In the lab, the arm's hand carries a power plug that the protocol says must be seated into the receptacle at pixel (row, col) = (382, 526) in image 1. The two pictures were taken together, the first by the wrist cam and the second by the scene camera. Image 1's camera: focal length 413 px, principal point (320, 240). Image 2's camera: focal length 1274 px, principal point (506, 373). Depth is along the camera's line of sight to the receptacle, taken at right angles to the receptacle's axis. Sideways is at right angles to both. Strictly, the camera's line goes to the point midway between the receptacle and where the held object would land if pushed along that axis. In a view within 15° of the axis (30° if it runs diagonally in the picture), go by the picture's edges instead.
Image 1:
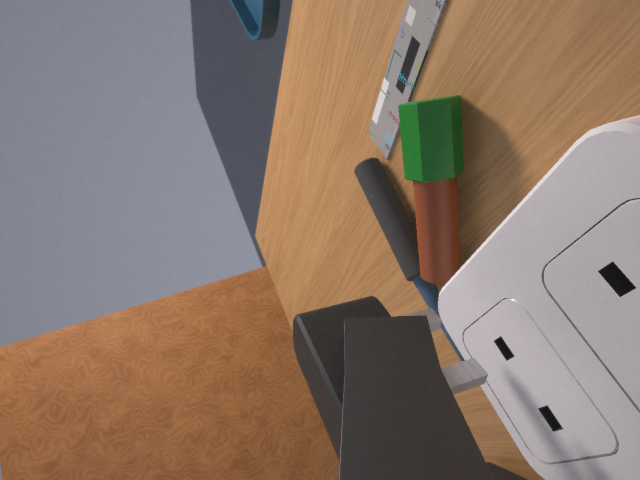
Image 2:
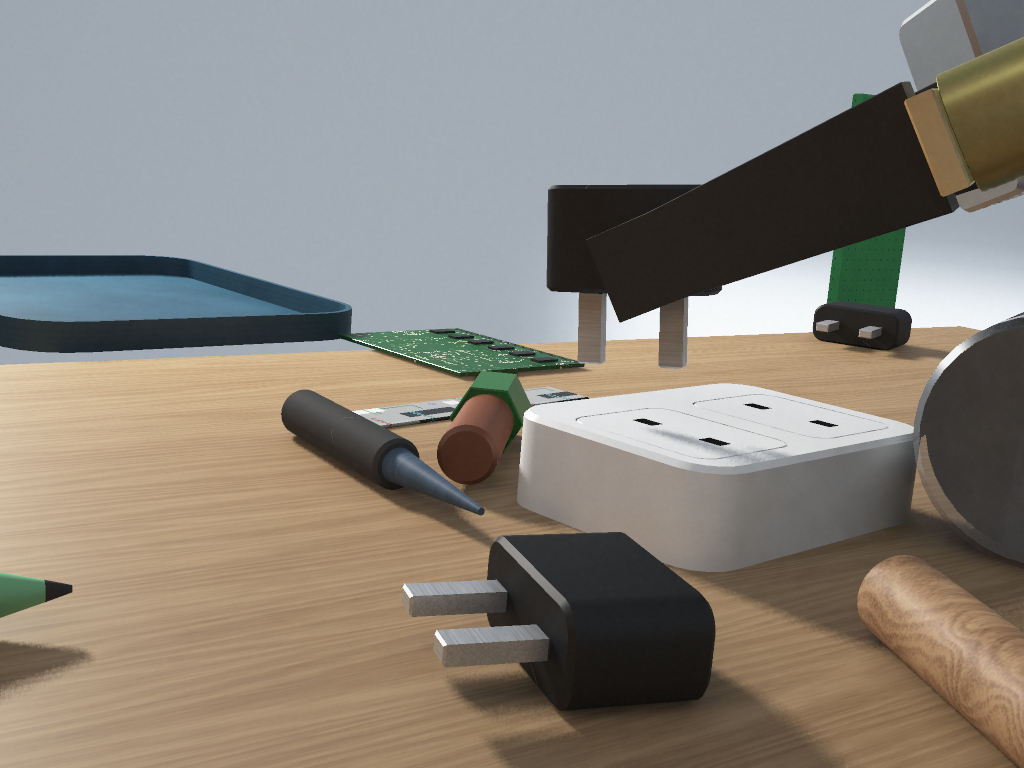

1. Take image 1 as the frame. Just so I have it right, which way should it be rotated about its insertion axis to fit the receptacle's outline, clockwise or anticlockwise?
Clockwise

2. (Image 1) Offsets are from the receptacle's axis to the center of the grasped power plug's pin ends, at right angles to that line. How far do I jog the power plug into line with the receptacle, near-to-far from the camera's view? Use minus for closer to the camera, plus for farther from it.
-0.8 mm

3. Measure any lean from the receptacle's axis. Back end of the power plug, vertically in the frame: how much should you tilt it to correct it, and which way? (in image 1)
6°, down

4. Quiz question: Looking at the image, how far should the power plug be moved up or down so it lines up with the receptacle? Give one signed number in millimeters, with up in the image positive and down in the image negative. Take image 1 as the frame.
-18.3 mm

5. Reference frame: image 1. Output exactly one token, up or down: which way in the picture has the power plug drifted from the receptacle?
up

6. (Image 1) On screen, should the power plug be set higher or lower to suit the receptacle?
lower
